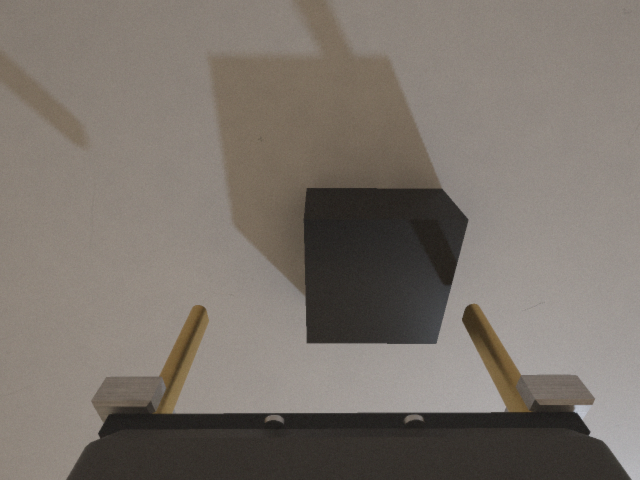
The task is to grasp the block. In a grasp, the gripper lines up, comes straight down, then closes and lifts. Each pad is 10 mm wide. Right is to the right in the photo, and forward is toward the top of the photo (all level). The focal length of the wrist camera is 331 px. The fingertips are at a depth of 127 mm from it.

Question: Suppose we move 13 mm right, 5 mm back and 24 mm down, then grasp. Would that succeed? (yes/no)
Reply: yes

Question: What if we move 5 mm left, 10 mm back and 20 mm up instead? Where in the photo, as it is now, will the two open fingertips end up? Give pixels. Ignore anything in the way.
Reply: (181, 376) and (463, 375)
